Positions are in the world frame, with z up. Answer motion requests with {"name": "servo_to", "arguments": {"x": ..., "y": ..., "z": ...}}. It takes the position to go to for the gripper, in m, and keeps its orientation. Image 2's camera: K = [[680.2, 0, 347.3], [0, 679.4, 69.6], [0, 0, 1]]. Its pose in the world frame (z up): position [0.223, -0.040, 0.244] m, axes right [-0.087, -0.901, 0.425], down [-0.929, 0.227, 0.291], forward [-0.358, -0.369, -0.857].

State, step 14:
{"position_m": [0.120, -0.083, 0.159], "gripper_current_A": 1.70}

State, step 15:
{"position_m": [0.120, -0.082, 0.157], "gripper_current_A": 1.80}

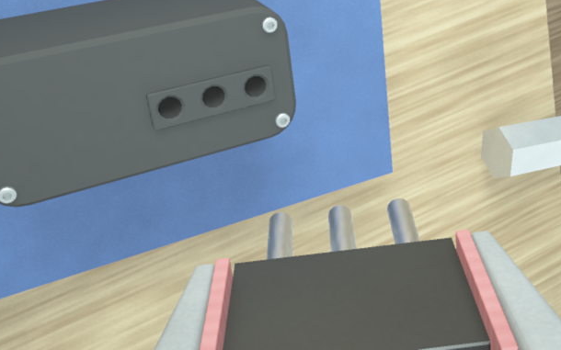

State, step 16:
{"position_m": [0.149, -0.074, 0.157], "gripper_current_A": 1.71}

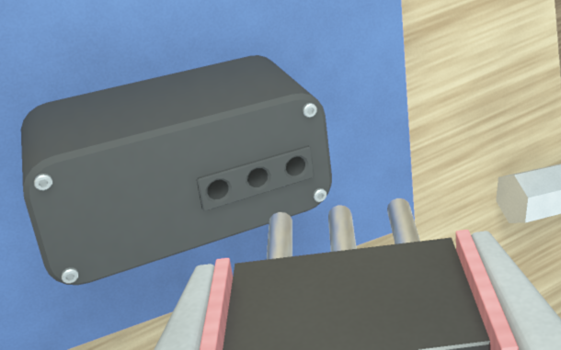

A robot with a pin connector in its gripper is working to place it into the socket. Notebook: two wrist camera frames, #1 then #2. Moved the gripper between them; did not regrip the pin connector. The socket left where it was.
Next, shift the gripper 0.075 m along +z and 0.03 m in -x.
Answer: {"name": "servo_to", "arguments": {"x": 0.119, "y": -0.074, "z": 0.232}}

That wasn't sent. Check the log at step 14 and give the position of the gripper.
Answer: [0.120, -0.083, 0.159]

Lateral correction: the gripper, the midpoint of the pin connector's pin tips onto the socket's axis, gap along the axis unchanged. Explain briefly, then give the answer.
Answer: Now at [0.149, -0.074, 0.157]
Move by [-0.022, 0.000, 0.000]
x: 0.149 - 0.022 = 0.127
y: -0.074 + 0.000 = -0.074
z: 0.157 + 0.000 = 0.157
Answer: {"name": "servo_to", "arguments": {"x": 0.127, "y": -0.074, "z": 0.157}}
